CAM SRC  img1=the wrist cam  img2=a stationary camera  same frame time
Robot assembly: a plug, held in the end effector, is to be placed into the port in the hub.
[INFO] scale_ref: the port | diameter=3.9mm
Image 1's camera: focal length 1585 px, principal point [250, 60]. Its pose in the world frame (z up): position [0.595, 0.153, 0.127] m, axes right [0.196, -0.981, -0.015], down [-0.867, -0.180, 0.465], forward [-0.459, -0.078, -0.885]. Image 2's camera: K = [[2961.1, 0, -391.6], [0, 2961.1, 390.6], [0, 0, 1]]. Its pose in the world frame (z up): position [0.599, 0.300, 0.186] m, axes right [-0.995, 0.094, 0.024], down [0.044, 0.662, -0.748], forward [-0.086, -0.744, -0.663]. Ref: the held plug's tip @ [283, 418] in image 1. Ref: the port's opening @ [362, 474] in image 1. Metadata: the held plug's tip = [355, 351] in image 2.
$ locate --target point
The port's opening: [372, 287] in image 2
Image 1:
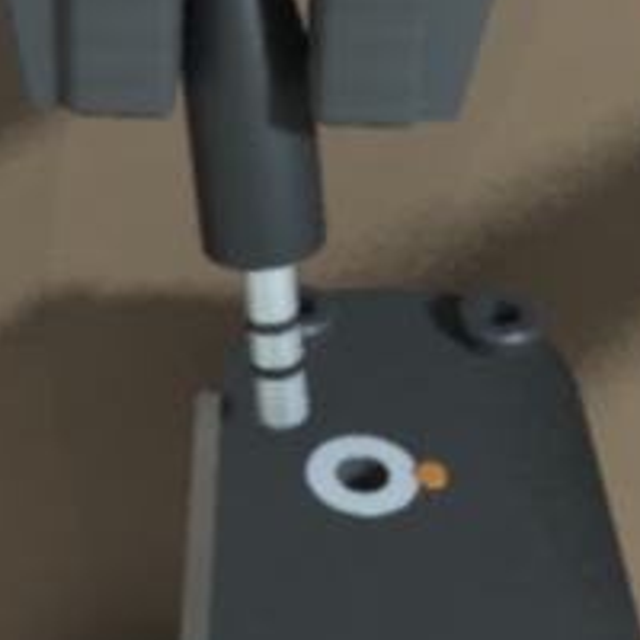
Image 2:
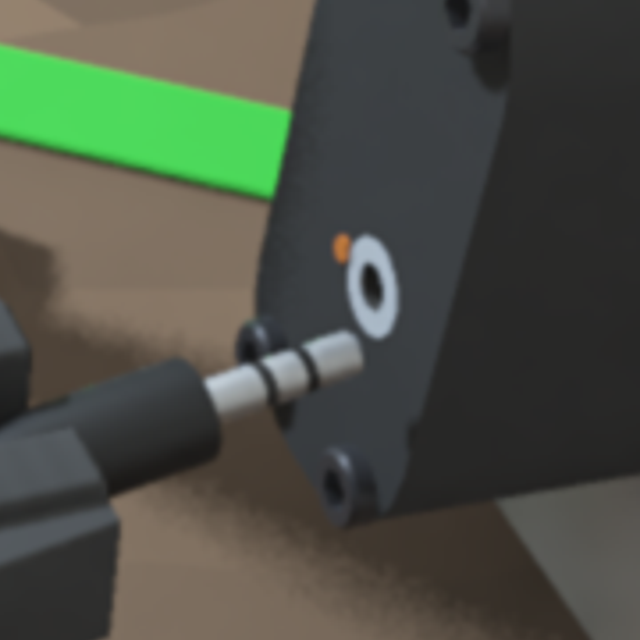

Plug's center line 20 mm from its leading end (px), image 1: [255, 158]
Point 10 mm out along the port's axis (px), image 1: [373, 360]
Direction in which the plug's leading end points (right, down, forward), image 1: [0.10, 0.92, 0.37]
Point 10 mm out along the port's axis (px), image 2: [252, 305]
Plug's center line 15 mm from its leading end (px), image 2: [180, 413]
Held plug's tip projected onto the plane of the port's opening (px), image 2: [403, 343]
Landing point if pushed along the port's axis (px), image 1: [280, 462]

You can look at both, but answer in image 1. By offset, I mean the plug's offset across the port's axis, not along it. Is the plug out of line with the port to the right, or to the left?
left

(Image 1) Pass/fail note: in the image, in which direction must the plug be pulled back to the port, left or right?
Right

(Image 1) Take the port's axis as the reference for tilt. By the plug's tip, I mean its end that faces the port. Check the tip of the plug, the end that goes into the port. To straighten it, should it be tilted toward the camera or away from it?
Away from it

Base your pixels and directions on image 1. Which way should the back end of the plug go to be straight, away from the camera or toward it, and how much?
Toward the camera, 5 degrees.

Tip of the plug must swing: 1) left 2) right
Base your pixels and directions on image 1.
1

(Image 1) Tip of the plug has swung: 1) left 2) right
2

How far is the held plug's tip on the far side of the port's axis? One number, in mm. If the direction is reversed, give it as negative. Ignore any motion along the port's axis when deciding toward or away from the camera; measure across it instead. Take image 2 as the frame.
-3.5

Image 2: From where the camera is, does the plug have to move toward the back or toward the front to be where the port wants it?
back
